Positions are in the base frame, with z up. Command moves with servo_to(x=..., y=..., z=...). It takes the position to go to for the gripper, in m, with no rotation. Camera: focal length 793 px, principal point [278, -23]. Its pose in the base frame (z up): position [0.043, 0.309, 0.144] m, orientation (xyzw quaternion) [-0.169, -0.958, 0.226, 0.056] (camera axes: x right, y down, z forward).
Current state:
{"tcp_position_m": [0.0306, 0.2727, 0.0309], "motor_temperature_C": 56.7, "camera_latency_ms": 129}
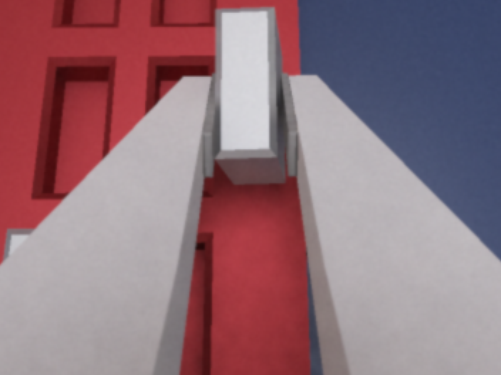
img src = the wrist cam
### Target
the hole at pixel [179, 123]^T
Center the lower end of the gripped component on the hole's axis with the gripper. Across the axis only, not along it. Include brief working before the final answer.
Now at [0.0306, 0.2727, 0.0309]
Move by [0.0122, -0.0045, 0.0000]
x: 0.0306 + 0.0122 = 0.0428
y: 0.2727 - 0.0045 = 0.2682
z: 0.0309 + 0.0000 = 0.0309
Answer: servo_to(x=0.0428, y=0.2682, z=0.0309)
